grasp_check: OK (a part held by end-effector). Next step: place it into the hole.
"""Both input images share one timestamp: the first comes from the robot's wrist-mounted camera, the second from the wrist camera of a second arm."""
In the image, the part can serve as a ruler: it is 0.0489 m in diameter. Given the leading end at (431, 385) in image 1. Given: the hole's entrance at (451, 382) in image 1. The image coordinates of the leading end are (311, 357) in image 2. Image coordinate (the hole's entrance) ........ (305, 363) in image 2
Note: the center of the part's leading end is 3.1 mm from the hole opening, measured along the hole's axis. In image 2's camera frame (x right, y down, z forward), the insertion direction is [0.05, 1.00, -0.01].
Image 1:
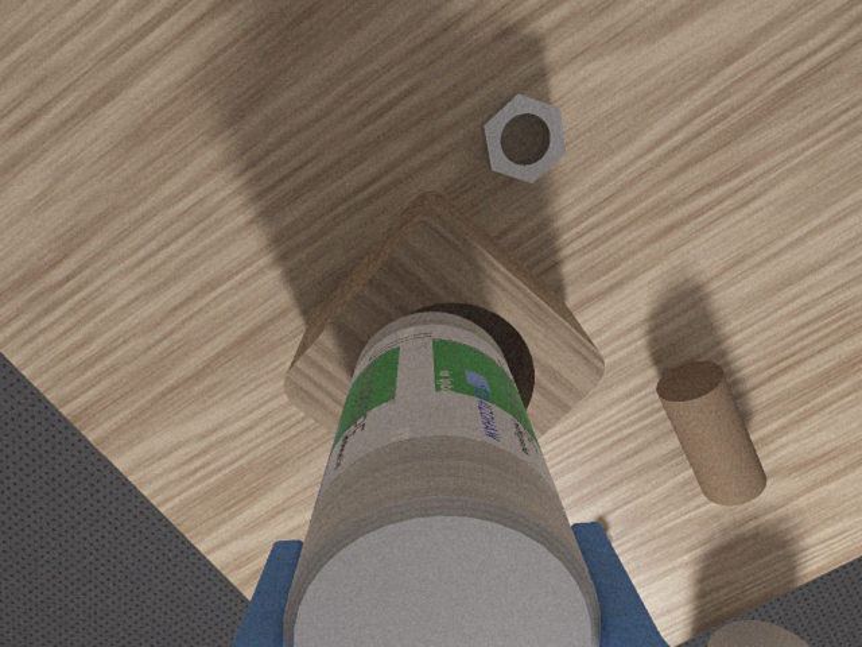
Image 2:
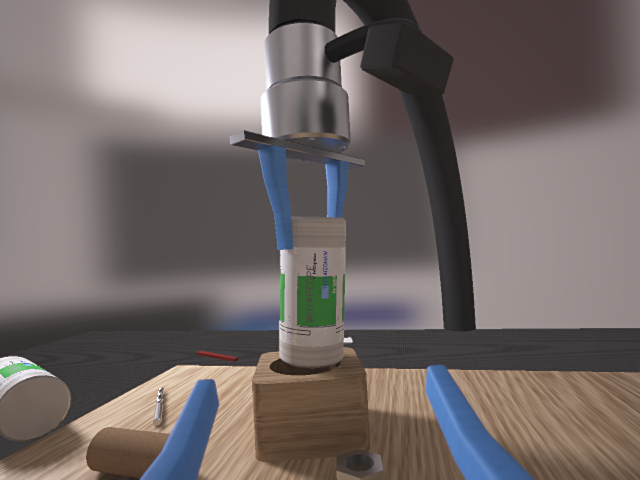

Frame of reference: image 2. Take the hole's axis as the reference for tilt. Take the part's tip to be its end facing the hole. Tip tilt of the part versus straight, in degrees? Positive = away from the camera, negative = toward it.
+3°
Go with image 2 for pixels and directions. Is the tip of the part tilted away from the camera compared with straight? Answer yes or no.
yes
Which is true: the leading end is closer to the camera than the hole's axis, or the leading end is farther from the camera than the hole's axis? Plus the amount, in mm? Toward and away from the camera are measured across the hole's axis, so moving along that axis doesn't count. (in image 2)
4 mm farther
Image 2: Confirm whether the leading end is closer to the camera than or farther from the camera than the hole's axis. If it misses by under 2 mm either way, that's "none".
Farther
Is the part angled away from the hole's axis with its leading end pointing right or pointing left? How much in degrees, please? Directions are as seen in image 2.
4 degrees left
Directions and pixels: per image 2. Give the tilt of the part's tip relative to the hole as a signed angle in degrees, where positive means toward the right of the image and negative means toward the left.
-4°
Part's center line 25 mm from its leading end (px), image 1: (433, 418)
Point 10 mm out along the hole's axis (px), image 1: (452, 396)
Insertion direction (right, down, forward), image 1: [-0.03, -0.35, 0.93]
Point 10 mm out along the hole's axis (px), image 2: (304, 350)
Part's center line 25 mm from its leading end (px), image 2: (311, 325)
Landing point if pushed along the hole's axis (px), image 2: (311, 361)
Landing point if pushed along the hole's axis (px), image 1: (431, 381)
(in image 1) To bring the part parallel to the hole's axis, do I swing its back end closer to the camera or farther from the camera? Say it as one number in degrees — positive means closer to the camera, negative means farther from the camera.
-5
